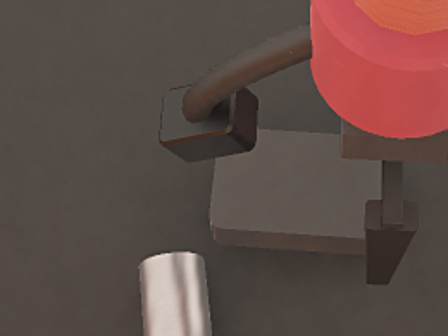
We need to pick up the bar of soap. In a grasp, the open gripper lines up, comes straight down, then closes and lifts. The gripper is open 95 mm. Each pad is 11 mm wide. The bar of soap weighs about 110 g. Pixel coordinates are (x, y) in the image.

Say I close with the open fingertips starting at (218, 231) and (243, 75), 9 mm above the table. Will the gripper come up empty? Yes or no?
Yes
